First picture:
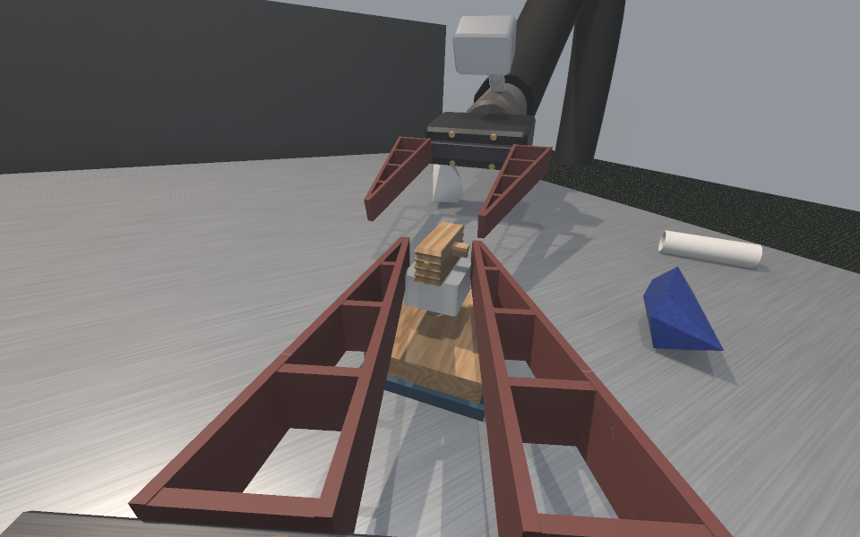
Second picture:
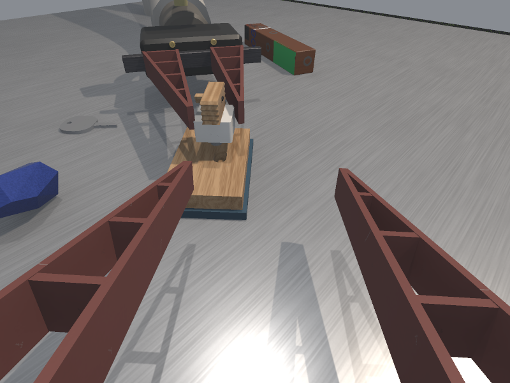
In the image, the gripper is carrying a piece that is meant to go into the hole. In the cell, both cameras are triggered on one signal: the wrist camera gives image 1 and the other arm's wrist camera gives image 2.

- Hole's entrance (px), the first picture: (437, 307)
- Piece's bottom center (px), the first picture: (437, 307)
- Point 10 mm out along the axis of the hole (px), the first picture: (438, 289)
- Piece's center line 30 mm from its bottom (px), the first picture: (441, 243)
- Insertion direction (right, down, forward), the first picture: [-0.03, 0.89, 0.46]
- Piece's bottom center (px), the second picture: (217, 140)
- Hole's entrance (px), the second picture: (220, 156)
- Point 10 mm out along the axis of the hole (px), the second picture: (219, 142)
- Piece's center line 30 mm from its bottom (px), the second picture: (213, 96)
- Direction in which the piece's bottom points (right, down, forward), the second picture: [0.00, 0.77, 0.64]
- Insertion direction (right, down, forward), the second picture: [-0.01, 0.77, 0.64]
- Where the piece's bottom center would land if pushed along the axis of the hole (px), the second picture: (217, 149)
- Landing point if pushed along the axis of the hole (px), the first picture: (437, 319)

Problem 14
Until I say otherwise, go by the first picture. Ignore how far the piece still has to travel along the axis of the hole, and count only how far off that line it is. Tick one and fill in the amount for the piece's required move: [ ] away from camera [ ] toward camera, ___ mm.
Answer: Away from camera, 9 mm

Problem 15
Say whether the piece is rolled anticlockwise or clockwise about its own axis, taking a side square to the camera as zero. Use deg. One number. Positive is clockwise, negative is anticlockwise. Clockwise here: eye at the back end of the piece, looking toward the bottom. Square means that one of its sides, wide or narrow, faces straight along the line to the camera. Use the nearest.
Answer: 17

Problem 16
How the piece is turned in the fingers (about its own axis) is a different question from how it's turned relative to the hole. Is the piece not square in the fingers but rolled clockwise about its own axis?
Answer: Yes
